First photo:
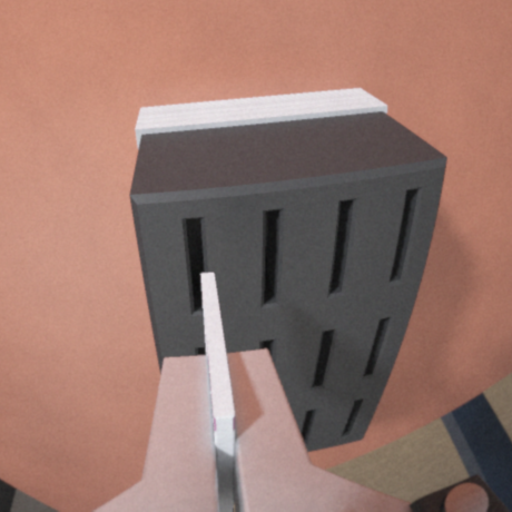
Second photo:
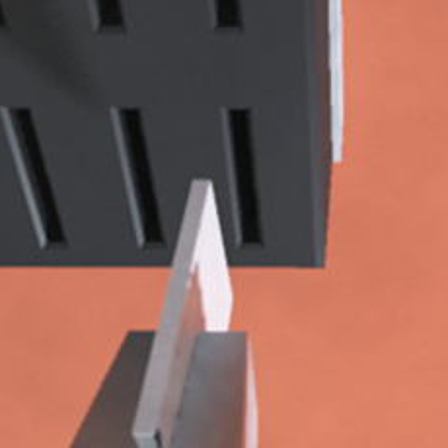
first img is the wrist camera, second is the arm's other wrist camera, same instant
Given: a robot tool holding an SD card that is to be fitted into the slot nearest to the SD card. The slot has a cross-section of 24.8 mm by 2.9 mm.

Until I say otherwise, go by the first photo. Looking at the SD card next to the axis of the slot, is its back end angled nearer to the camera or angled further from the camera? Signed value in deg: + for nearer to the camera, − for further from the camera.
+10
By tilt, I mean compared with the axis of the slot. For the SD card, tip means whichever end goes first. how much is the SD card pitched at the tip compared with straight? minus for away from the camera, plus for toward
-10°
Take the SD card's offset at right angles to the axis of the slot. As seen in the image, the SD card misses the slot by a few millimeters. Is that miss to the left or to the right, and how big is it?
To the right, 1.5 mm
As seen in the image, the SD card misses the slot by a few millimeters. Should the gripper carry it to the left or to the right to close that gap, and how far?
To the left, 1.5 mm
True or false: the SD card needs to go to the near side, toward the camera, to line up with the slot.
True
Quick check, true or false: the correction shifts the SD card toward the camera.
True
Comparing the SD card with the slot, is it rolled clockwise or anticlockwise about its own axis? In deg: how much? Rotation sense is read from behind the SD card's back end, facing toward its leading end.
0 degrees
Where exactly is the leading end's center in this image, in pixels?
[210, 329]
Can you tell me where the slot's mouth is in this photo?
[197, 271]
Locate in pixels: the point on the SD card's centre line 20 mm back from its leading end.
[219, 409]
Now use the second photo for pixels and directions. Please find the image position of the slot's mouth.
[243, 182]
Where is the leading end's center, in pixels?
[214, 242]
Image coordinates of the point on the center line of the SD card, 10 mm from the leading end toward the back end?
[201, 306]
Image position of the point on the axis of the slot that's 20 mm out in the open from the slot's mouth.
[221, 275]
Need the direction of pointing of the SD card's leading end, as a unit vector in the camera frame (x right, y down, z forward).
[0.00, -0.68, 0.74]
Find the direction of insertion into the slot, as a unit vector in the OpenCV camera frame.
[0.00, -0.54, 0.84]
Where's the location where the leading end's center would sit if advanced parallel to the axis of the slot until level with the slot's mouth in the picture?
[232, 174]
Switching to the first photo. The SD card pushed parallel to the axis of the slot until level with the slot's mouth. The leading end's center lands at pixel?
[205, 275]
